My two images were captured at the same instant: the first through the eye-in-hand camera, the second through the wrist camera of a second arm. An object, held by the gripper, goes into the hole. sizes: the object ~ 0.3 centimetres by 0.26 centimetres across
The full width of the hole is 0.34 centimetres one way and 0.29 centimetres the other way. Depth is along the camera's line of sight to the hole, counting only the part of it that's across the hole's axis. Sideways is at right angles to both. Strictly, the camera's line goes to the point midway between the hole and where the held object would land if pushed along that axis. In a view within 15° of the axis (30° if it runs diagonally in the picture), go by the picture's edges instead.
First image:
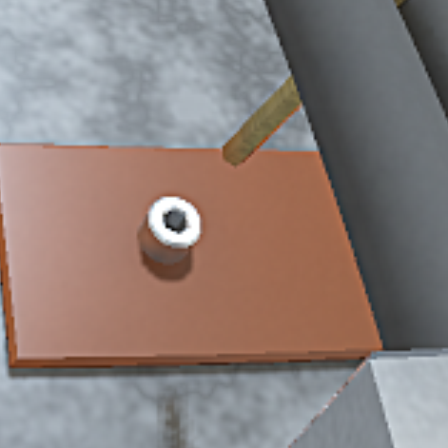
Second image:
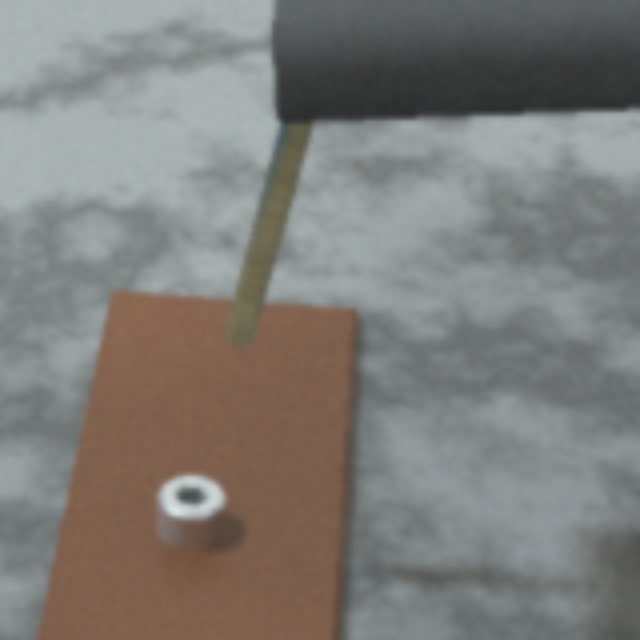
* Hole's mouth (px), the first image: (176,220)
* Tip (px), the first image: (232,154)
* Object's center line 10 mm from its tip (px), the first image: (272,115)
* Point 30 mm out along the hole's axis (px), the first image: (270,75)
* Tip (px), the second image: (237,340)
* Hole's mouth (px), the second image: (192,494)
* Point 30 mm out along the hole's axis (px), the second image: (206,247)
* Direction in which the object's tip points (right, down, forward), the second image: [-0.16, 0.72, 0.67]
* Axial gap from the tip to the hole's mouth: 20.7 mm
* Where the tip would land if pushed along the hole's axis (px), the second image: (226,506)
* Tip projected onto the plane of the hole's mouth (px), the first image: (169,247)

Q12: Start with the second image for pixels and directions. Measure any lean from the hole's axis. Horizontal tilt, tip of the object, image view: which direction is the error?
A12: Left

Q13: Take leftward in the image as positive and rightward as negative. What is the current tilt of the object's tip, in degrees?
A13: 10°

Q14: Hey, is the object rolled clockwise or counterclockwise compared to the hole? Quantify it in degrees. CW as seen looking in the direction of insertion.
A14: Unclear from this view: probably between 17 degrees clockwise and 14 degrees counterclockwise. A closer look or another angle would help.

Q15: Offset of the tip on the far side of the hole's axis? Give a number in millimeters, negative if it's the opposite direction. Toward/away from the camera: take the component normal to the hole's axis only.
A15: -1.7

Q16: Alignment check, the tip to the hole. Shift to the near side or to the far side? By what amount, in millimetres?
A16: Far side, 1.7 mm

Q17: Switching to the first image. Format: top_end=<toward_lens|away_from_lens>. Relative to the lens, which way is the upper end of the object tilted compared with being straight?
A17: top_end=toward_lens

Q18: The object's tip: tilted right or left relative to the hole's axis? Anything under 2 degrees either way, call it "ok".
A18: Left

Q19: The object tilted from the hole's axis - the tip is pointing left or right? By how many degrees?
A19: Left, 7 degrees
